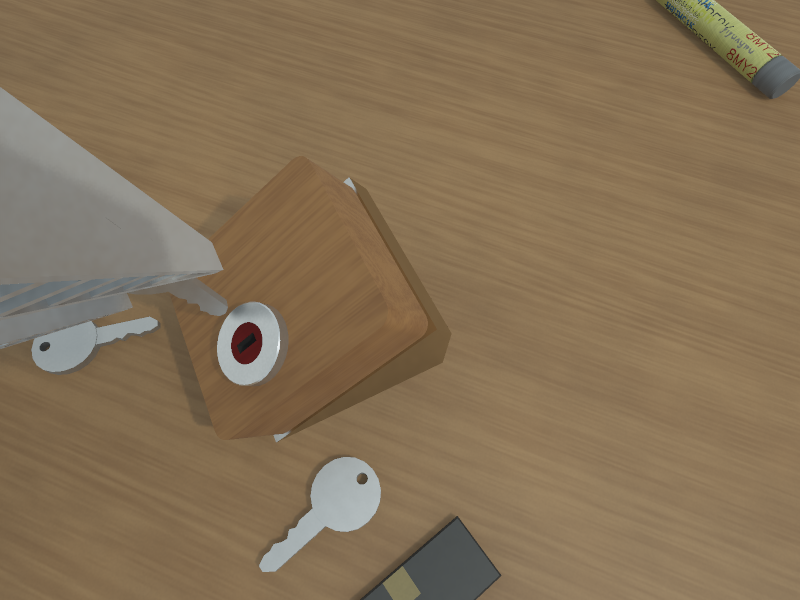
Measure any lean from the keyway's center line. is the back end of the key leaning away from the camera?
no

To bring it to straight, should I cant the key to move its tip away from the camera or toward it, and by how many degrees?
Tip toward the camera, 15°

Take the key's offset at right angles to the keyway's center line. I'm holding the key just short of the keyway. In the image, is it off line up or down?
up

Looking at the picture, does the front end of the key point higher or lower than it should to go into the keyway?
lower

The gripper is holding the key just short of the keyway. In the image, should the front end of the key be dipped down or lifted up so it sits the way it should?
up

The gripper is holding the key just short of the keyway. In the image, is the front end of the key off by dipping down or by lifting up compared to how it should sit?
down

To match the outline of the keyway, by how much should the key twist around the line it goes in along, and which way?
Anticlockwise, 7°.

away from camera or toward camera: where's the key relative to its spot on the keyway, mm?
away from camera, 10.8 mm

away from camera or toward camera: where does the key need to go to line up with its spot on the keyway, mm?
toward camera, 10.8 mm

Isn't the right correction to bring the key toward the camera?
Yes
